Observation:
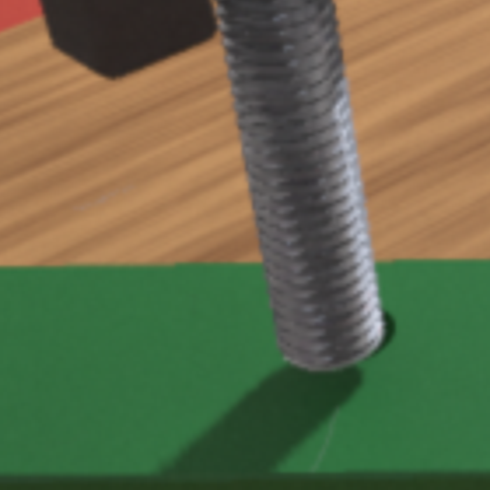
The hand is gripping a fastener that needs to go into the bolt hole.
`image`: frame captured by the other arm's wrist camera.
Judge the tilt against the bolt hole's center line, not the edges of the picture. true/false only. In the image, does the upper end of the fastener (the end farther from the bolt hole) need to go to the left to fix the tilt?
true
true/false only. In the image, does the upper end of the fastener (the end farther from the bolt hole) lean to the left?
false
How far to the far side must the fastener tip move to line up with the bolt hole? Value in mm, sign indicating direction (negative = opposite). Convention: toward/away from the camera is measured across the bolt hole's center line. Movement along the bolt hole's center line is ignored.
+3.5
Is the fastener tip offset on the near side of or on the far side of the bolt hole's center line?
Near side
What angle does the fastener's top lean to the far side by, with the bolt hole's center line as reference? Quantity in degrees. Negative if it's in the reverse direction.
-6
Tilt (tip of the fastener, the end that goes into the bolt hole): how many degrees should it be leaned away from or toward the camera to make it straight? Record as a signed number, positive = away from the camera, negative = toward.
-6°
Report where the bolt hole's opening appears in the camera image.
(341, 335)
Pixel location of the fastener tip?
(331, 339)
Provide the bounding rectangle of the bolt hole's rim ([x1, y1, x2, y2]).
[287, 304, 395, 368]
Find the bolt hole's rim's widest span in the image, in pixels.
111
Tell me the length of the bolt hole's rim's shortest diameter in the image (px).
60
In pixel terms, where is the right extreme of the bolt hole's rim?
(395, 322)
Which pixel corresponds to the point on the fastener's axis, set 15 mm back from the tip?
(305, 182)
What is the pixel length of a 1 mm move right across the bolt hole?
13.3
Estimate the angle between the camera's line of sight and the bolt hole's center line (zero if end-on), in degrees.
56
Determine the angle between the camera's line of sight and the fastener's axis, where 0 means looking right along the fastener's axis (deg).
50
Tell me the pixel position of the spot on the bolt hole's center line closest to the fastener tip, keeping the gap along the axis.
(336, 312)
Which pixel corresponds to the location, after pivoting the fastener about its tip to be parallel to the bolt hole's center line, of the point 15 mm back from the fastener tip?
(294, 173)
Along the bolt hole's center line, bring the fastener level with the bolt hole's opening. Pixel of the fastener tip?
(336, 363)
